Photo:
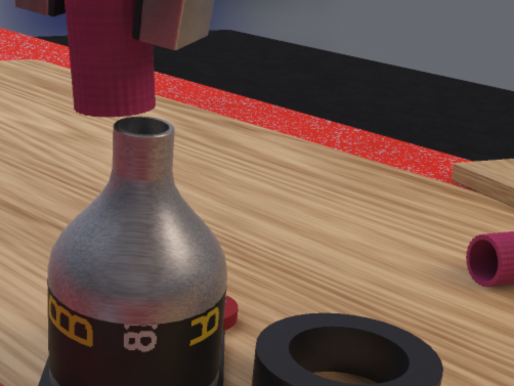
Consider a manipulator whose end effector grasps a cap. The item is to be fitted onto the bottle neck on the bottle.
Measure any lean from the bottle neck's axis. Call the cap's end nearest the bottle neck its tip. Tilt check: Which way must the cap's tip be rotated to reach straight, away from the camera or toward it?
The tip must be rotated 4.2° away from the camera.
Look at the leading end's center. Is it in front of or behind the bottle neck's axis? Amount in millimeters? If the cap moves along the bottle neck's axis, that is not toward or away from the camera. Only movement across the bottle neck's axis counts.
5.3 mm behind
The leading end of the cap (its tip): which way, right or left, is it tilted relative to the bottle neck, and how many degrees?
Right, 5.1°
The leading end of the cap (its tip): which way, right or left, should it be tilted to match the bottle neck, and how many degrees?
Left, 5.1°
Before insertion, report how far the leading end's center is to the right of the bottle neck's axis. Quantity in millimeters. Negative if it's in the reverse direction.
-6.9
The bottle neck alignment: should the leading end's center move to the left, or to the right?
right
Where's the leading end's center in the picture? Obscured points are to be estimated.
[115, 107]
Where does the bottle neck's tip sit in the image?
[144, 125]
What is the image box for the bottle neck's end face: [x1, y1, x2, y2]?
[113, 116, 174, 136]
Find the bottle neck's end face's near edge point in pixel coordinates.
[144, 136]
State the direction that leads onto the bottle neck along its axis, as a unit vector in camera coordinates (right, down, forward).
[-0.09, 0.89, 0.44]
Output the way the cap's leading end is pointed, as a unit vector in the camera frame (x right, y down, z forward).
[0.01, 0.92, 0.39]
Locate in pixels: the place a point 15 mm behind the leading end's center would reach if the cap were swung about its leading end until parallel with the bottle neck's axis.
[116, 44]
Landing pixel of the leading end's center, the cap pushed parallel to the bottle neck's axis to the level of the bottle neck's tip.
[114, 117]
